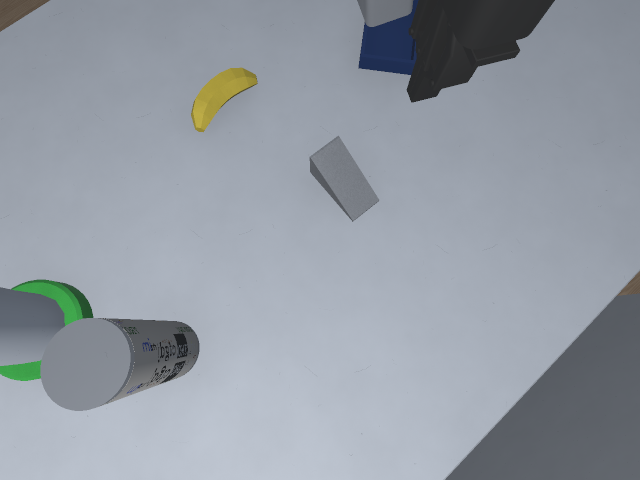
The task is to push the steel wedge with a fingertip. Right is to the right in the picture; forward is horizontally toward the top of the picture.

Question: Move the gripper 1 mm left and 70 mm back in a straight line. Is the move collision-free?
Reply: Yes.
